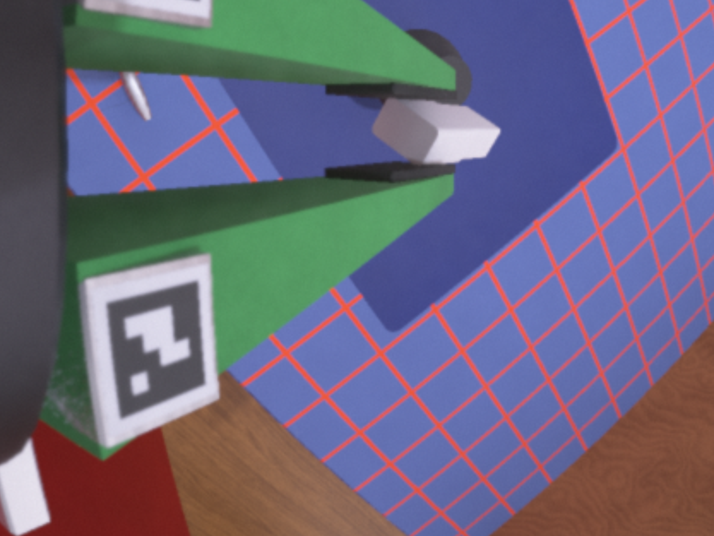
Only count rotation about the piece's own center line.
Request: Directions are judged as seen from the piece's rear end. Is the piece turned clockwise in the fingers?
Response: Yes

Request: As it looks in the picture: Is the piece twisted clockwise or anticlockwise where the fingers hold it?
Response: Clockwise

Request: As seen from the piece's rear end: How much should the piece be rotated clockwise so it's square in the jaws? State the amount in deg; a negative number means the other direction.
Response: -31
